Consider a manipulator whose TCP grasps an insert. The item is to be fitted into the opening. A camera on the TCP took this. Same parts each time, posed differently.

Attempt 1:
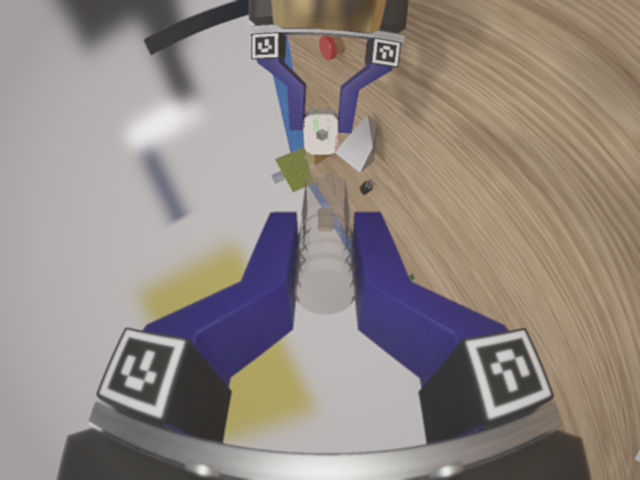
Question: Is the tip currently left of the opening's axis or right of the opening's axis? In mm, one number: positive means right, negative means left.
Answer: 2.3
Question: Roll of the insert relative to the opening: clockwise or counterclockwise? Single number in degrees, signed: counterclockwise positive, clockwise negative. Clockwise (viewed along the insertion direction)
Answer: -1
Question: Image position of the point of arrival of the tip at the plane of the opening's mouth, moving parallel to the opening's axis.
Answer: (325, 136)
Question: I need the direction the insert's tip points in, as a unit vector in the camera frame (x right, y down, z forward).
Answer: [0.01, -0.68, 0.73]

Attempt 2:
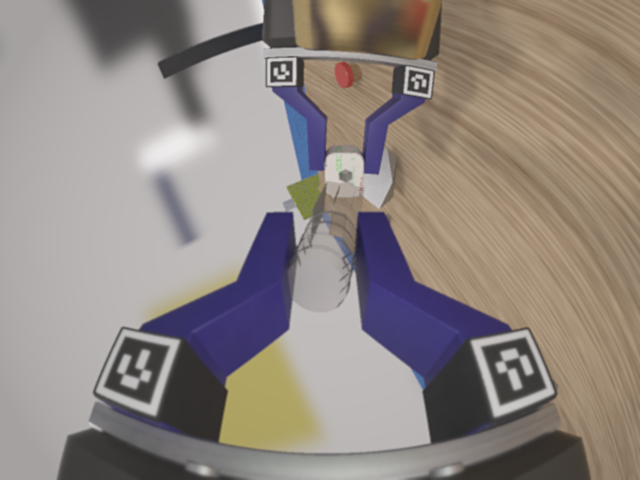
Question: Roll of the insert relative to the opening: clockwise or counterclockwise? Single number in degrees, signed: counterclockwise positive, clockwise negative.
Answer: -7
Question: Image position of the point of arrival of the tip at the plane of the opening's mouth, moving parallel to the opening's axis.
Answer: (345, 166)
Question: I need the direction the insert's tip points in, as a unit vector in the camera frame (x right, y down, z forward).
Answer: [0.22, -0.59, 0.78]

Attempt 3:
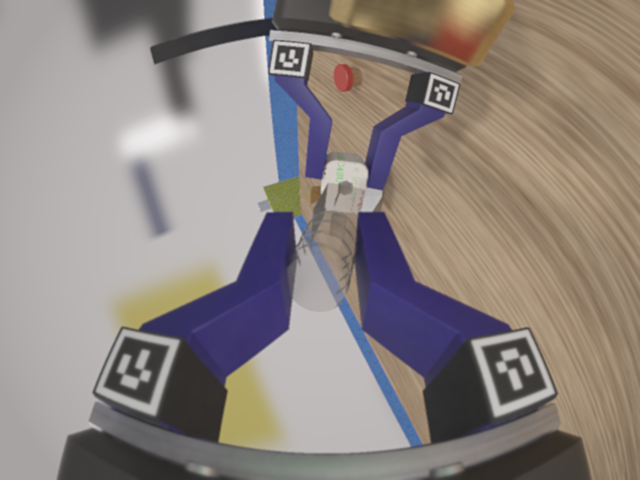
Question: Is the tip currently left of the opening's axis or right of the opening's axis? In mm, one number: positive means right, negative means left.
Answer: 1.1
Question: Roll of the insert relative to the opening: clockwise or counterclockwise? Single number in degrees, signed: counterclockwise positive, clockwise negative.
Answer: -1
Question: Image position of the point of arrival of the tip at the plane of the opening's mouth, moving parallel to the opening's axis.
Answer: (346, 182)
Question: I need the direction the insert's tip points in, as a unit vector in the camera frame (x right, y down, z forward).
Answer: [0.23, -0.57, 0.79]

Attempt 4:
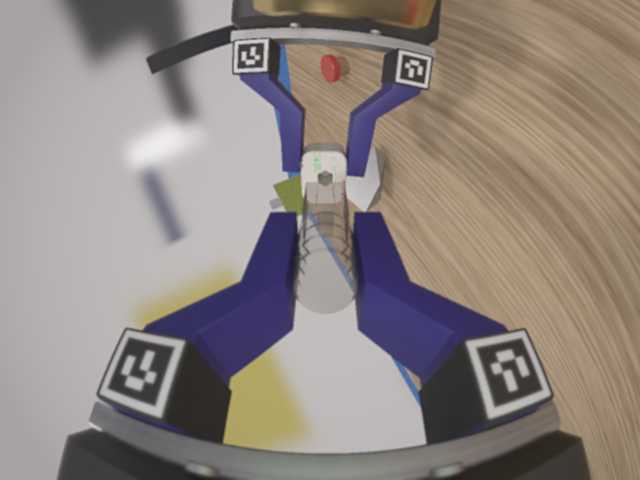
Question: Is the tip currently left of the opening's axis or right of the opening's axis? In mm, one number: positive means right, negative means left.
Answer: 0.0
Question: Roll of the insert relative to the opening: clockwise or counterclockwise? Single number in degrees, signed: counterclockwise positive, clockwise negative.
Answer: 0
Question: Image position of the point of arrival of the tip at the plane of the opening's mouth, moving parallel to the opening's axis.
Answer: (325, 178)
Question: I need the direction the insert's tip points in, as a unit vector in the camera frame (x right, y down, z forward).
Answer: [0.01, -0.62, 0.78]

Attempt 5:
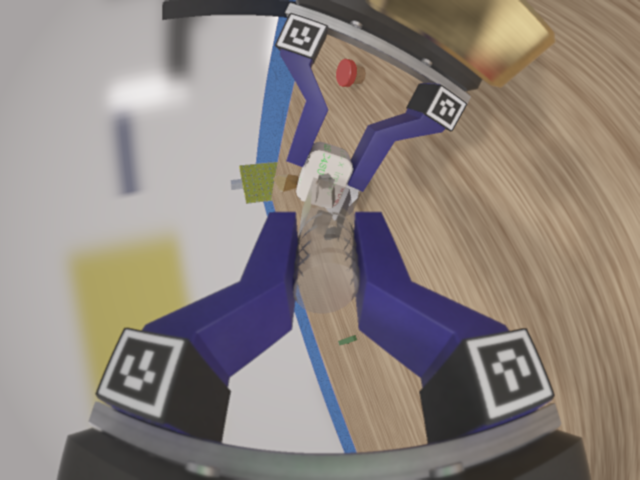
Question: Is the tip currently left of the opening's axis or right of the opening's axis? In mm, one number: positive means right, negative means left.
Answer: 0.0
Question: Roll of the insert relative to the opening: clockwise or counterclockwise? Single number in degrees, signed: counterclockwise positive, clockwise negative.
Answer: 0
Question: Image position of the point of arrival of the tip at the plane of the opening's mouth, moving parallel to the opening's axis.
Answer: (325, 181)
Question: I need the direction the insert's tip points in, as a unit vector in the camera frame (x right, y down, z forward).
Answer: [0.01, -0.62, 0.78]

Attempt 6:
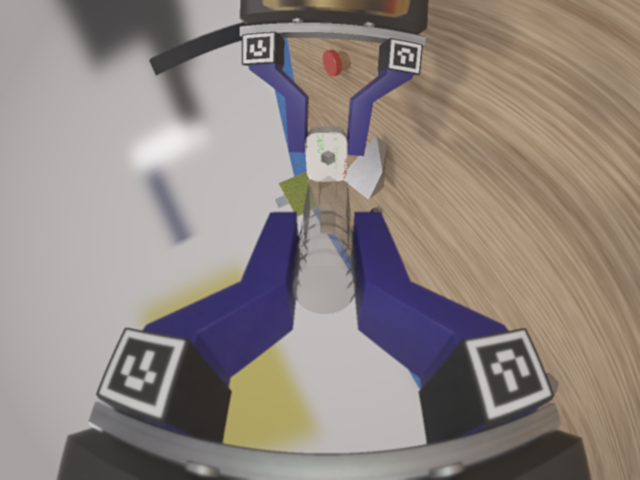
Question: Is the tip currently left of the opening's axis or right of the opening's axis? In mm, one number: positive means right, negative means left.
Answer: 0.2
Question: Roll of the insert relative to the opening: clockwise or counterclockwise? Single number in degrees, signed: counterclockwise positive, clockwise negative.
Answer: -2
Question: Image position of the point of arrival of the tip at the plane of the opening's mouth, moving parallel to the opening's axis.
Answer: (328, 166)
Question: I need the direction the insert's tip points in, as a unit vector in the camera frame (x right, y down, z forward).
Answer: [0.04, -0.64, 0.77]

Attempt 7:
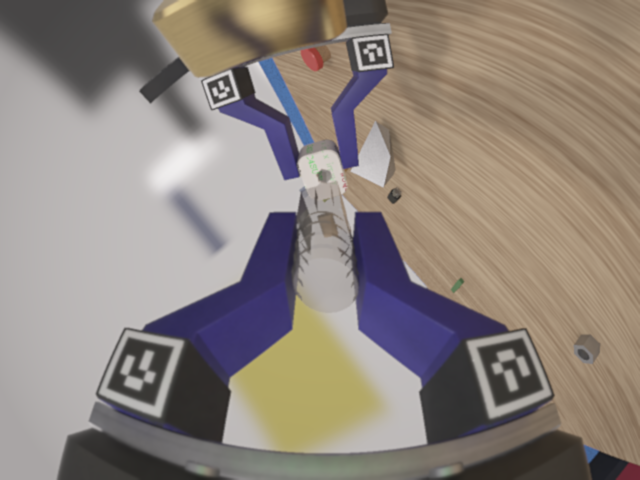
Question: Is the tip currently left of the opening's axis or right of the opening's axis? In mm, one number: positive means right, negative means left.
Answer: -0.5
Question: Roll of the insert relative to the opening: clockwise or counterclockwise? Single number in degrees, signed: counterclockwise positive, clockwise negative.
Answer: 0
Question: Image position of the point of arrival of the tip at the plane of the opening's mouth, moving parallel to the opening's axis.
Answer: (323, 173)
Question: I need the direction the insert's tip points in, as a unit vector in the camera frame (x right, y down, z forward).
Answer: [0.00, -0.58, 0.81]
